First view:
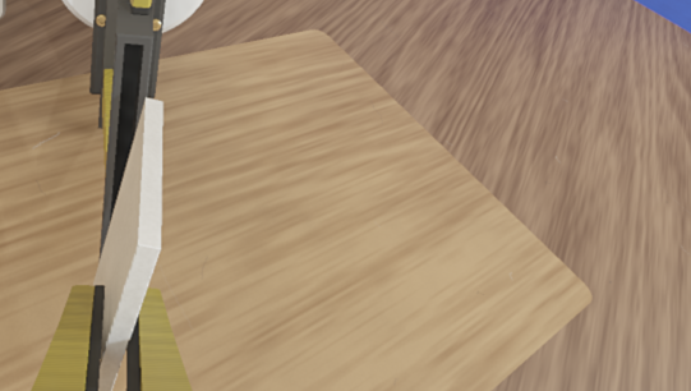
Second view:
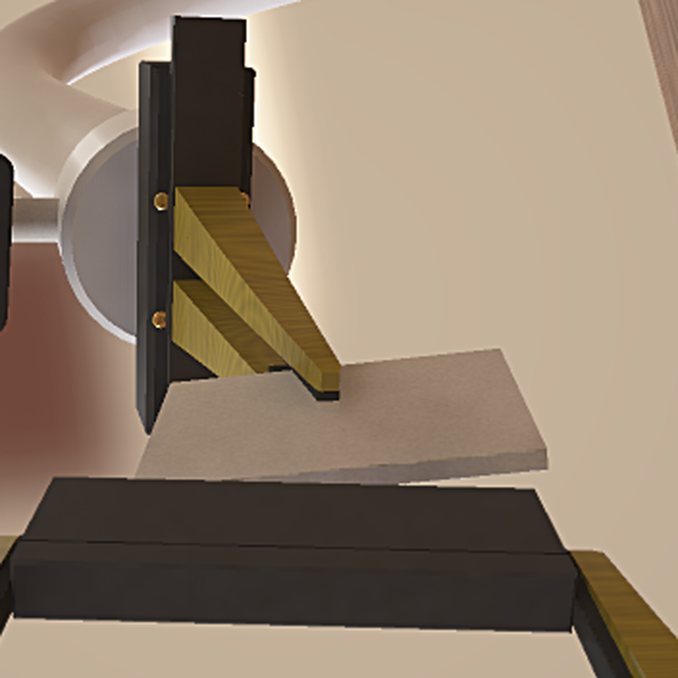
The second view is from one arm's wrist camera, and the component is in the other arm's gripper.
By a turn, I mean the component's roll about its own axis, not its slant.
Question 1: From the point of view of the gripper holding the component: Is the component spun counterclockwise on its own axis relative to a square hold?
no
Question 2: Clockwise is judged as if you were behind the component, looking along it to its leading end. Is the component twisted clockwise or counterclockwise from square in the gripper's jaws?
clockwise
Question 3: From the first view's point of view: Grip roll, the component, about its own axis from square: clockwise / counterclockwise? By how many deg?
clockwise, 10°
